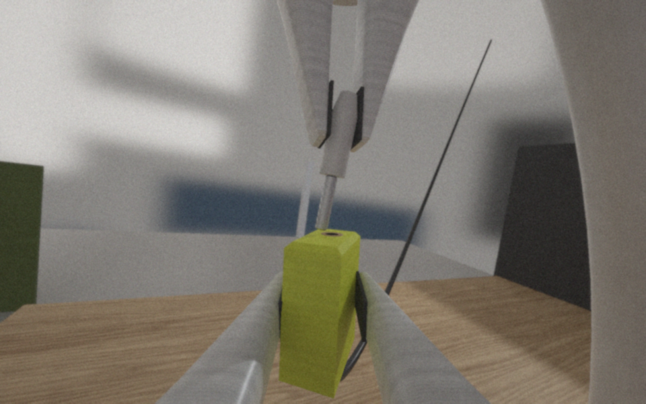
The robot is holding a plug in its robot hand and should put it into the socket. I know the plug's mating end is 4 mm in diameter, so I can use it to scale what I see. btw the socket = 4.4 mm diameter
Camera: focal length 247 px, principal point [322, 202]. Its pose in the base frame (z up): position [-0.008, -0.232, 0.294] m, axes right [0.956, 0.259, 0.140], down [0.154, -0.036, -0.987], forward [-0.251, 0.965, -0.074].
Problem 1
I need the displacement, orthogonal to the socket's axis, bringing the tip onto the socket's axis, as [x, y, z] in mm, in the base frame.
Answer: [3.3, 2.2, 0.3]

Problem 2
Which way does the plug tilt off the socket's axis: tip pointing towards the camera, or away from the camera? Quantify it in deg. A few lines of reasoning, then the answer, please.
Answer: Tip at [320, 229]
30 mm back along its center line: [339, 139]
If it were straight, that would be at [325, 136]
The difference has a component of 0.8 px away from the camera
At about 0.6 px/mm, that's 0.8 / 0.6 = 1.3 mm
Its back end leans asin(1.3 / 30) = 2° that way, so its tip points towards the camera
Final answer: towards, 2°

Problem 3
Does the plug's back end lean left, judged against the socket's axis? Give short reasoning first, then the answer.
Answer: Tip at [320, 229]
30 mm back along its center line: [339, 139]
If it were straight, that would be at [325, 136]
The difference has a component of 13.9 px right
At about 3.11 px/mm, that's 13.9 / 3.11 = 4.5 mm
Its back end leans asin(4.5 / 30) = 9° that way, so its tip points left
Final answer: no

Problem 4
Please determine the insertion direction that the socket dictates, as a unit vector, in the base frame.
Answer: [0.09, 0.02, -1.00]

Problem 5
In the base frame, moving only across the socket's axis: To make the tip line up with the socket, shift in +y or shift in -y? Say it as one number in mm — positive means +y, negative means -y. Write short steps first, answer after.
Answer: Move right ≈ 3.7 mm, along [0.97, 0.24, 0.09]
Move away from the camera ≈ 1.3 mm, along [-0.24, 0.97, -0.01]
y: 3.7 × 0.24 + 1.3 × 0.97 = 2.1 mm
Final answer: 2.1

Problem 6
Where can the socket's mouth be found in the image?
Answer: [332, 234]

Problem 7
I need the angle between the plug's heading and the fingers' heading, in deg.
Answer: 11°

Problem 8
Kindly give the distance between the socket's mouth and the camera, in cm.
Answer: 8.3 cm

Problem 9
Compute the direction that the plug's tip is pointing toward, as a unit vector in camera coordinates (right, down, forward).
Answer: [-0.20, 0.98, 0.02]

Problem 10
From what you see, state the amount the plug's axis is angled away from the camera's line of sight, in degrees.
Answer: 82°

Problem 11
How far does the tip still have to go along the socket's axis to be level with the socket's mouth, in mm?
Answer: 1.5 mm

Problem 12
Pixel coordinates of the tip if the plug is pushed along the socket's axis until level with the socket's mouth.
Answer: [320, 234]
